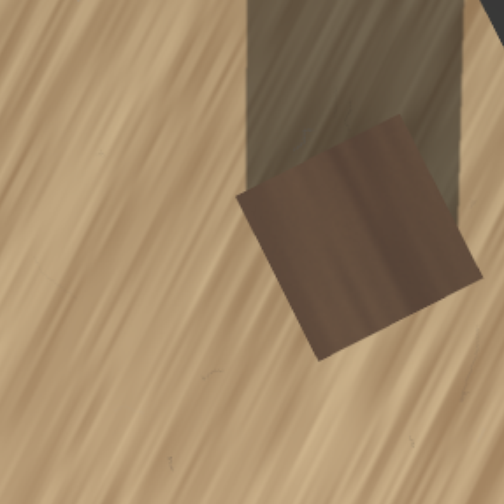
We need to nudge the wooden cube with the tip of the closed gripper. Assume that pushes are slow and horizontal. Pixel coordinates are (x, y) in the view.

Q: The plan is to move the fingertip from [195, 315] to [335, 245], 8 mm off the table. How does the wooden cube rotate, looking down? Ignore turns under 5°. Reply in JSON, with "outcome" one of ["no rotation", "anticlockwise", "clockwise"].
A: {"outcome": "no rotation"}
